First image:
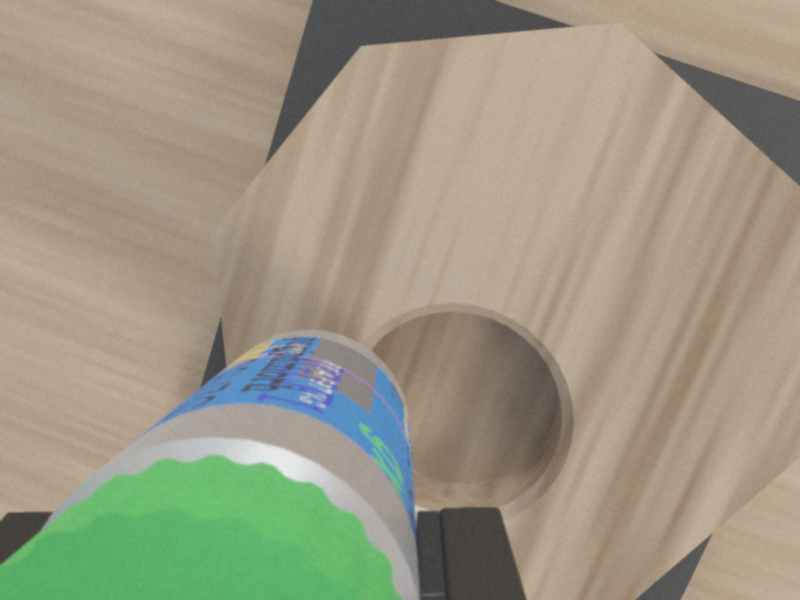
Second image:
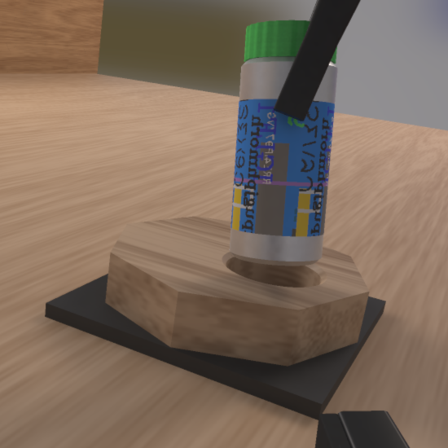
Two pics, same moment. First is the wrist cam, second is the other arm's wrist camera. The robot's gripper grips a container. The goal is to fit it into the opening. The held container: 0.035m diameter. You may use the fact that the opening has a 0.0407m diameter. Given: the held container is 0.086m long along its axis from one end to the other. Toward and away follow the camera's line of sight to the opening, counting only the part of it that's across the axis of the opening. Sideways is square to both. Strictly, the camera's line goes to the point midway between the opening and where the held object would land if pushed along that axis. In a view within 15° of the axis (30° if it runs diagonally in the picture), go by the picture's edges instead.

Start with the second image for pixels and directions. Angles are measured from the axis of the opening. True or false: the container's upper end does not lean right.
true
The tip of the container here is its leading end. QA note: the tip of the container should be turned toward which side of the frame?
Left
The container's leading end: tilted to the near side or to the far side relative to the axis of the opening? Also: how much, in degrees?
9° to the near side
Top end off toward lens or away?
away
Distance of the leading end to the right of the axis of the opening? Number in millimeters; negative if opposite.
-0.4
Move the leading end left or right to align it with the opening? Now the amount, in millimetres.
0.4 mm right
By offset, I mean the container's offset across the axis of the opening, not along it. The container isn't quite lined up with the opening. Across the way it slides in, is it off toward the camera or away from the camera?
toward
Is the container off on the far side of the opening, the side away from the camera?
No
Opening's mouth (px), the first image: (453, 419)
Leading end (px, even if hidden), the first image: (311, 425)
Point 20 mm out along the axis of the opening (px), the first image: (442, 459)
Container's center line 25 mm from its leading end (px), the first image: (292, 468)
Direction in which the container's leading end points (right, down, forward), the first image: [0.00, -0.09, 1.00]
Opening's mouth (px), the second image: (274, 266)
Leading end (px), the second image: (274, 258)
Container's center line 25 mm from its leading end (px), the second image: (279, 193)
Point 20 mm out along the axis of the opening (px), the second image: (282, 222)
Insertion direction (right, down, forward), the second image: [-0.11, 0.95, 0.30]
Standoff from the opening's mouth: 11.7 mm
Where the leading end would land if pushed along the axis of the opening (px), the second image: (269, 286)
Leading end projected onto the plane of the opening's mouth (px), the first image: (327, 404)
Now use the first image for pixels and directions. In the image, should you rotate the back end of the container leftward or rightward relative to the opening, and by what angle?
Leftward, 6°
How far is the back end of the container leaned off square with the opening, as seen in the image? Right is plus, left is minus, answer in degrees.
6°
